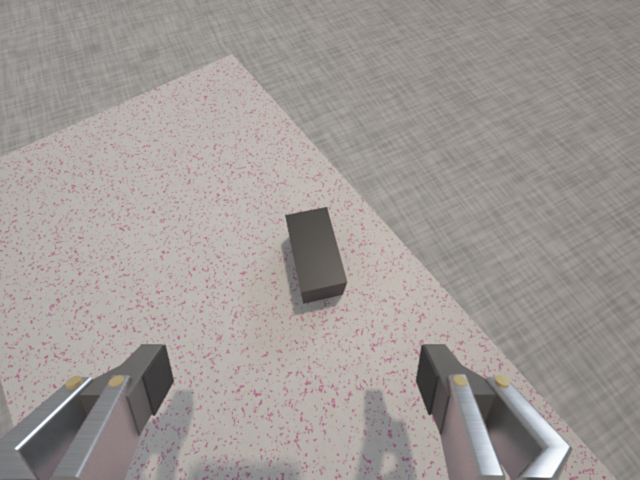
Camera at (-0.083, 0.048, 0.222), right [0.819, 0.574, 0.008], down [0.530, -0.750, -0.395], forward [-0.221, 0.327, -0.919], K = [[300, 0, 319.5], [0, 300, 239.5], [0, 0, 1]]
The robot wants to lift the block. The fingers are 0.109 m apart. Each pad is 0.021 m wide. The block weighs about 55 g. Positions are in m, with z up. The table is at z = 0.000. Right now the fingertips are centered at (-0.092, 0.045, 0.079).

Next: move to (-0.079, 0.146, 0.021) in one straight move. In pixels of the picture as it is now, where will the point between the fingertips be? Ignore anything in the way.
(400, 250)

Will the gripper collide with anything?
Yes.

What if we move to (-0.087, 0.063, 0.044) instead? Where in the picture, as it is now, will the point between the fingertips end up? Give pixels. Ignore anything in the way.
(325, 341)

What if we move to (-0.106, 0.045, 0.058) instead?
(275, 346)
